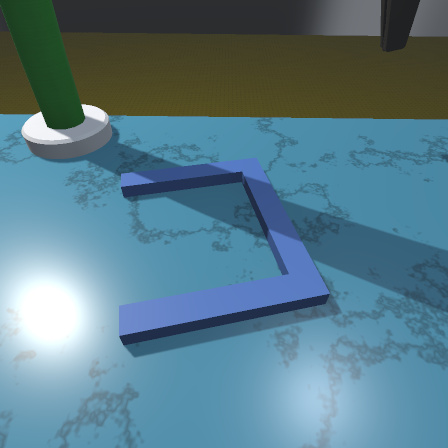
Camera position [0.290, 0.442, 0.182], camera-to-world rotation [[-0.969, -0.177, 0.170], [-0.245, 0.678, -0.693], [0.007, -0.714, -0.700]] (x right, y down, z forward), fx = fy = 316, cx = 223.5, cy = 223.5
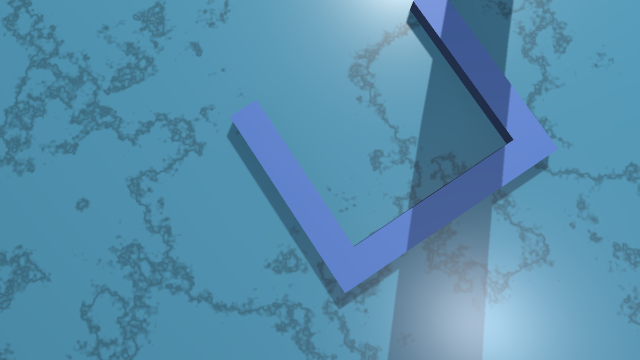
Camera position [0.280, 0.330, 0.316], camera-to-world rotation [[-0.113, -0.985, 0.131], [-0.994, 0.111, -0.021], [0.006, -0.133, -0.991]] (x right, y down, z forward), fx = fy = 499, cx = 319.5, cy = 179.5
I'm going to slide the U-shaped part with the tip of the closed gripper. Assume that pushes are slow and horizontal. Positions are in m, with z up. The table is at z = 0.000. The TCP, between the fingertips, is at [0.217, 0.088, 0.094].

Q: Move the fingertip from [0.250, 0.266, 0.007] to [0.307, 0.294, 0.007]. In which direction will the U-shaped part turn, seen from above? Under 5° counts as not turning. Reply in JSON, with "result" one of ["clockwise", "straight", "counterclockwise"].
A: {"result": "clockwise"}
